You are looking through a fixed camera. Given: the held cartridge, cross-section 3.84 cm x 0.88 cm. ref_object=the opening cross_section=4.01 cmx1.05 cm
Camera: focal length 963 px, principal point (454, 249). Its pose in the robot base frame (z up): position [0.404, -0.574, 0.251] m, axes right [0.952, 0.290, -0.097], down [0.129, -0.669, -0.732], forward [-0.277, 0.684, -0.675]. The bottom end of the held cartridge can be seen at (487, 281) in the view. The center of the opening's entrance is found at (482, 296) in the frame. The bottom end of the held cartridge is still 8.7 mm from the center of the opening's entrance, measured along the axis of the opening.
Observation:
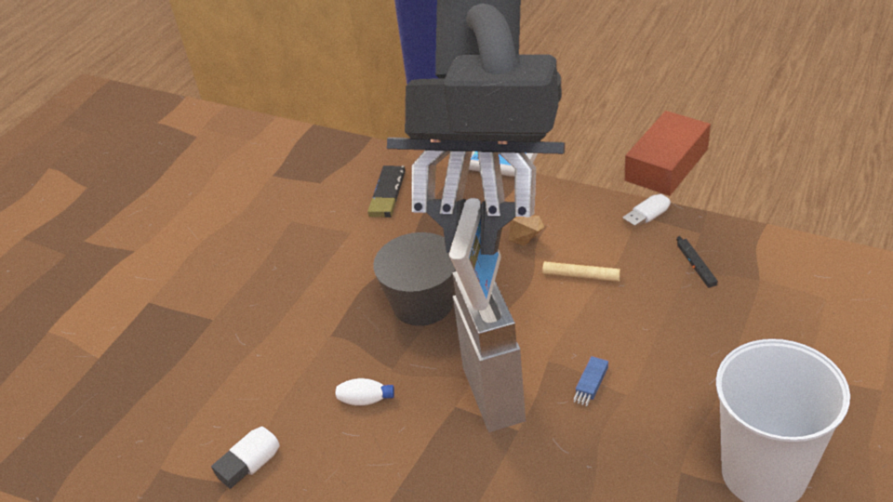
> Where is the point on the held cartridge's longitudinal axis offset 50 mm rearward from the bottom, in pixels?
(465, 228)

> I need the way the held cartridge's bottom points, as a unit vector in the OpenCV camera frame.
[0.25, 0.56, 0.79]

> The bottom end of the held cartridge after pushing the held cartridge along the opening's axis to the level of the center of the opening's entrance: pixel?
(488, 292)

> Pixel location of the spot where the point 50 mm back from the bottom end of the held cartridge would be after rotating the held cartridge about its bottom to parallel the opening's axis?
(479, 212)

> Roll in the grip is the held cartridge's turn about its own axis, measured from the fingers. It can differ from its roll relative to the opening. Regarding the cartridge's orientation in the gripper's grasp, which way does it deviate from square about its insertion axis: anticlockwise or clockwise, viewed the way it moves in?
Clockwise

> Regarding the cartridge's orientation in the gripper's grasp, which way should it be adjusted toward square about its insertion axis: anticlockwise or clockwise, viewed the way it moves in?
Anticlockwise

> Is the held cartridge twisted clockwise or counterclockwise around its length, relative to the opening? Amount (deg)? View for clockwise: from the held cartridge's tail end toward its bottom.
clockwise, 33.0 degrees

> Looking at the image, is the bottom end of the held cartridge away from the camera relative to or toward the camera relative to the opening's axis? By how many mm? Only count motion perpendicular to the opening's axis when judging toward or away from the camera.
away, 3.1 mm

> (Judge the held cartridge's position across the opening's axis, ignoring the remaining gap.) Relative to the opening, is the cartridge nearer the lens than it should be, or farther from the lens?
Farther

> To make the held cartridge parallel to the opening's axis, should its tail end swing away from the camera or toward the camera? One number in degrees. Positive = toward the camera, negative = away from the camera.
-11.0

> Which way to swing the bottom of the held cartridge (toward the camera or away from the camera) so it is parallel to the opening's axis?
toward

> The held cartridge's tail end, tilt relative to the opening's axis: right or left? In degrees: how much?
left, 9.6 degrees

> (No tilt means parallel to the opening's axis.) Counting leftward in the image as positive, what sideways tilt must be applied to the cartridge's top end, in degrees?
-9.6°

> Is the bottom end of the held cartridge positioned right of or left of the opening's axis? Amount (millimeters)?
right, 3.3 mm

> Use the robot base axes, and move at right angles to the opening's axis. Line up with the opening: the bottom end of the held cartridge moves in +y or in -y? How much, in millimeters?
-y, 4.0 mm

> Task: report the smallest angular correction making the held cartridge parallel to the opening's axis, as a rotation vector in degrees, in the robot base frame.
[-14, 5, 0]

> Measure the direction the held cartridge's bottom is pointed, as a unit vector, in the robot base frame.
[0.09, 0.23, -0.97]

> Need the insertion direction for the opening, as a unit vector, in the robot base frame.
[0.00, 0.00, -1.00]
